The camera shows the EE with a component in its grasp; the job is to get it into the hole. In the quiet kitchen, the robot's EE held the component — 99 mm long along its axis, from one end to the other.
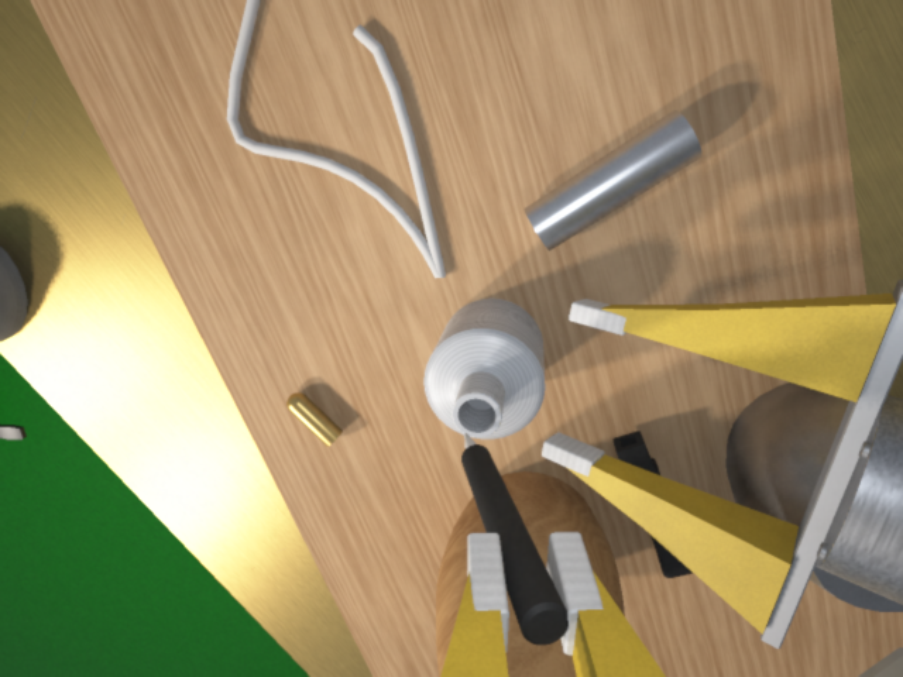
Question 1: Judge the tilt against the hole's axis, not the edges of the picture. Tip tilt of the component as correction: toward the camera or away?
As correction, the tip should be tilted 10° toward the camera.

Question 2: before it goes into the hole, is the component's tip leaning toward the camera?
no

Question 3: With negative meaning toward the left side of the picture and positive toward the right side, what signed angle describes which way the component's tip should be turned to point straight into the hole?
+15°

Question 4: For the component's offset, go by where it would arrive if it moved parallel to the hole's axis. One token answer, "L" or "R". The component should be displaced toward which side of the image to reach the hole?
R

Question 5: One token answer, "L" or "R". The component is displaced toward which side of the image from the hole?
L

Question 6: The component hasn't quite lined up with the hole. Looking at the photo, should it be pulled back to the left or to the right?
It should be pulled back to the right.

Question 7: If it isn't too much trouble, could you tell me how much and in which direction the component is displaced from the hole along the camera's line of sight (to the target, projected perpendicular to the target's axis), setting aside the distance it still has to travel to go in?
8.0 mm away from the camera

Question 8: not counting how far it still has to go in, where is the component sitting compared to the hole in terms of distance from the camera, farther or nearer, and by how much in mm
farther, 8.0 mm
